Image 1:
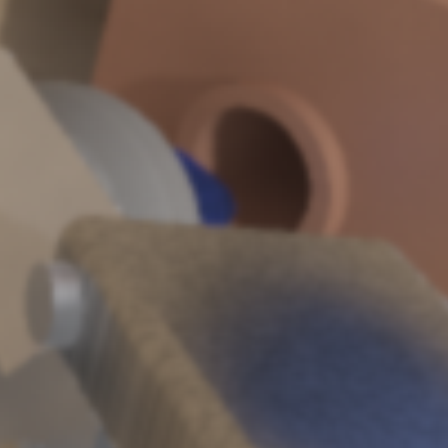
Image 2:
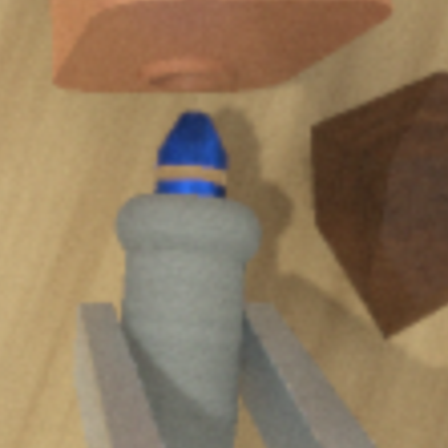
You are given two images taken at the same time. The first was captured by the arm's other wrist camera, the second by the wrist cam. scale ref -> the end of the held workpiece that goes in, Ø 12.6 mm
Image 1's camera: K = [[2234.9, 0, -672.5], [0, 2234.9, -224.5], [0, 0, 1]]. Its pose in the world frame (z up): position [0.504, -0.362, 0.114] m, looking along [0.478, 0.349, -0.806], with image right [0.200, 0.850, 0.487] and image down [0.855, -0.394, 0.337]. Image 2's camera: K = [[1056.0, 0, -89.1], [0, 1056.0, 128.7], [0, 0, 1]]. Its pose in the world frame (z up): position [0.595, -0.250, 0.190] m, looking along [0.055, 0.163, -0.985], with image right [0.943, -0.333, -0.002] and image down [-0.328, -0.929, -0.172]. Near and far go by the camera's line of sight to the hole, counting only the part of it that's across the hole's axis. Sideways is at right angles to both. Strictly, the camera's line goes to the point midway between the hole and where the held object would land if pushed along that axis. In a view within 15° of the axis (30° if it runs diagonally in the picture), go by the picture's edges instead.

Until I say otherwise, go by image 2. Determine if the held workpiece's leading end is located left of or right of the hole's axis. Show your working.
Tip at [195, 114], hole at [184, 81]
Gap along the axis ≈ 6.5 mm
Pushed straight in, it lands at [193, 80]
Its miss has a component of 8.9 px right
Scale that way ≈ 5.54 px/mm
Offset = 8.9 / 5.54 = 1.6 mm
Final answer: right
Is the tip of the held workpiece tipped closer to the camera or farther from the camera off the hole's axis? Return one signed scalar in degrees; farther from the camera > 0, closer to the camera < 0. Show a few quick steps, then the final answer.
If it were straight, the held workpiece would be seen about 80° from end-on
It's seen about 76° from end-on
Its rear end leans 80 - 76 = 4° closer to the camera, so its tip points farther from the camera
Final answer: 4
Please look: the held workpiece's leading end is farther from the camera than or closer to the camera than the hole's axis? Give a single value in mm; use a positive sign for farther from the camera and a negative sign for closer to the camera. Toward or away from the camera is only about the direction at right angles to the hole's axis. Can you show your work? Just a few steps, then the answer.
Image 2: tip at [195, 114], hole at [184, 81]
Image 1: tip at [210, 204], hole at [251, 174]
Let g be the gap along the axis, d the offset away from image 2's camera, and s the offset to the right in image 2
s ≈ 1.6 mm
In image 2 it looks 6.3 mm out along the axis: 0.98 g + 0.21 d = 6.3
In image 1 it looks 4.3 mm out along the axis: 0.65 g + 0.69 d + 0.33 s = 4.3
Solving: g = 6.6 mm, d = -0.7 mm
Final answer: -0.7
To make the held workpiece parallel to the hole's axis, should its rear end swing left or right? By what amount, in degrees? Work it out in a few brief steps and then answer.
Tip at [195, 114]
50 mm back along its center line: [175, 390]
If it were straight, that would be at [207, 392]
The difference has a component of 31.7 px left
At about 5.86 px/mm, that's 31.7 / 5.86 = 5.4 mm
Its rear end leans asin(5.4 / 50) = 6° that way, so its tip points right
Final answer: 6° right
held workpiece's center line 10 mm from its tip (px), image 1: [143, 214]
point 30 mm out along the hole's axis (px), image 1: [27, 232]
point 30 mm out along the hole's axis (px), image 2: [191, 242]
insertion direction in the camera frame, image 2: [0.00, -0.99, 0.17]
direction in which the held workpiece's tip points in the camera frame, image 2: [0.12, -0.97, 0.21]
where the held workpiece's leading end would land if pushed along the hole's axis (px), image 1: [256, 192]
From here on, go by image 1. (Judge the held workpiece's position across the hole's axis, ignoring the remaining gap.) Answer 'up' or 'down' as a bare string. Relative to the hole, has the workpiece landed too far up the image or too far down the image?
down
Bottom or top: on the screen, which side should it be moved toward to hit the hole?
top
